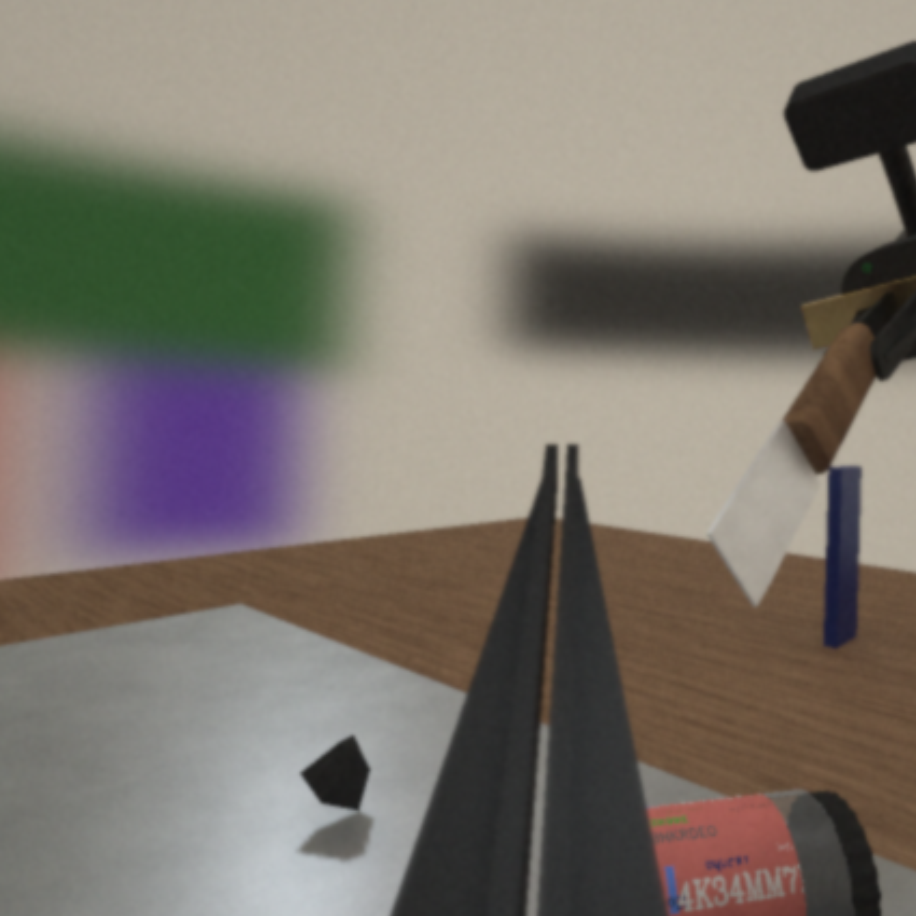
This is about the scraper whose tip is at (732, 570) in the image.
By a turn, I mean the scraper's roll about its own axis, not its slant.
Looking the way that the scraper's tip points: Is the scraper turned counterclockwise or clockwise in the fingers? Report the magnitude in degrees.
9.5° clockwise
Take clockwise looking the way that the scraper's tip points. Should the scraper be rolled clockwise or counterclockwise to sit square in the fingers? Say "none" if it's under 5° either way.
Counterclockwise
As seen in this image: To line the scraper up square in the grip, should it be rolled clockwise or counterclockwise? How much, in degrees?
9.5° clockwise
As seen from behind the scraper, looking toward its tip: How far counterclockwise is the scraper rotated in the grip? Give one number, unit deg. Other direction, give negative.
-9.5
